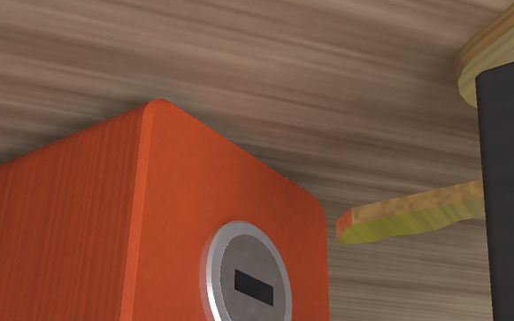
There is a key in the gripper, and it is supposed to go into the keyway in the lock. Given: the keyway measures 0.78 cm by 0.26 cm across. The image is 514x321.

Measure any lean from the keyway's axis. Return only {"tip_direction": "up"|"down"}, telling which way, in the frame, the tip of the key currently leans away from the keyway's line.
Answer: {"tip_direction": "up"}
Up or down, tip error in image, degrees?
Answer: Up 5°
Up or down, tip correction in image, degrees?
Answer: Down 5°
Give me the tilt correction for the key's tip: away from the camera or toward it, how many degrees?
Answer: Away from the camera, 8°
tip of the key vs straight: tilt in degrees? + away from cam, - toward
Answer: -8°
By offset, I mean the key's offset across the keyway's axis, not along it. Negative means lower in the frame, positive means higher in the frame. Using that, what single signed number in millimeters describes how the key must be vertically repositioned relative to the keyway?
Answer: -3.3 mm
